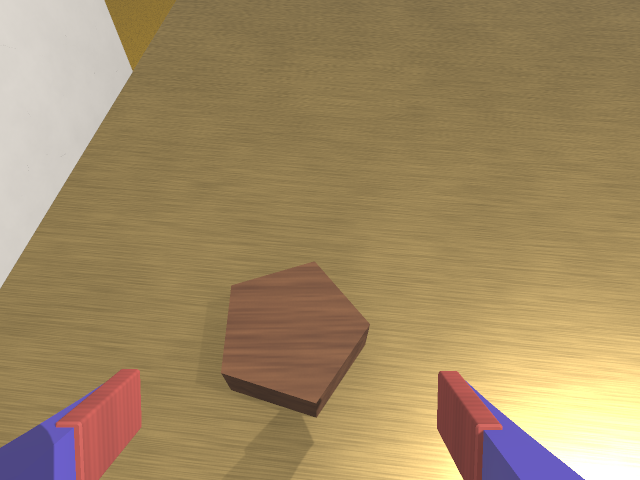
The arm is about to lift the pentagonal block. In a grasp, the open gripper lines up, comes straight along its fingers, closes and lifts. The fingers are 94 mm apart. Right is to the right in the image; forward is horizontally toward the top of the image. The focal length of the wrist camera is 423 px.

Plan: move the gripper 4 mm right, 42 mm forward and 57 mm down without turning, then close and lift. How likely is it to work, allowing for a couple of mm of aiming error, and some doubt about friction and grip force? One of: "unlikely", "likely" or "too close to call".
too close to call
